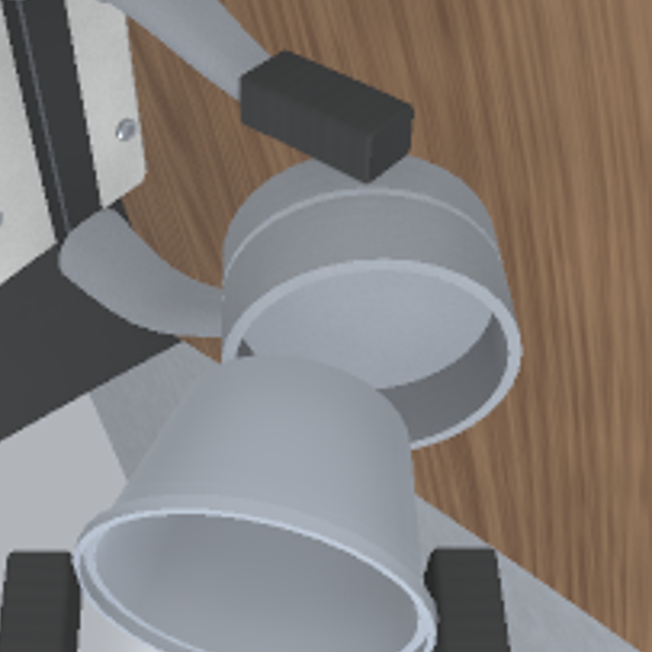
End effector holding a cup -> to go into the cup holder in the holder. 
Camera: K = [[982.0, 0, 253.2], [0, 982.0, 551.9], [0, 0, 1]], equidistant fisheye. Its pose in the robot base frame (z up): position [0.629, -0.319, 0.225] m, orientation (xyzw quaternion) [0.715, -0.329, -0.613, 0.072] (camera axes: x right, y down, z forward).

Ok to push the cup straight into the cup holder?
No. Swing the cup's rear end 13 deg to the right, pivoting on its leading end. Move the cup 11.6 mm to the right and 7.5 mm toward the viewer. Then slide it straight in.

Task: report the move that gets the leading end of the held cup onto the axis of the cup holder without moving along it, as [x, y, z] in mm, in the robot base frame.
[9.0, -4.9, -9.3]

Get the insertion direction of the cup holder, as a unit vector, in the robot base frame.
[-0.13, 0.82, -0.55]

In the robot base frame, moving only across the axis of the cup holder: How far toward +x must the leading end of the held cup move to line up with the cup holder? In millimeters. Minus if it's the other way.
9.0

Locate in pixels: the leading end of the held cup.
(295, 433)

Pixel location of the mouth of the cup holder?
(372, 368)

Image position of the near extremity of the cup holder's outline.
(370, 270)

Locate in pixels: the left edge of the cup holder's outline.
(235, 378)

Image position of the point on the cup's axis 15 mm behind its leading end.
(273, 519)

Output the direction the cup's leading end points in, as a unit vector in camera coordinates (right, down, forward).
[0.22, -0.85, 0.48]

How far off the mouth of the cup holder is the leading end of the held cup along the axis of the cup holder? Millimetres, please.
4.8 mm

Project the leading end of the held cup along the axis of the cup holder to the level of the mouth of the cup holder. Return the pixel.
(293, 406)
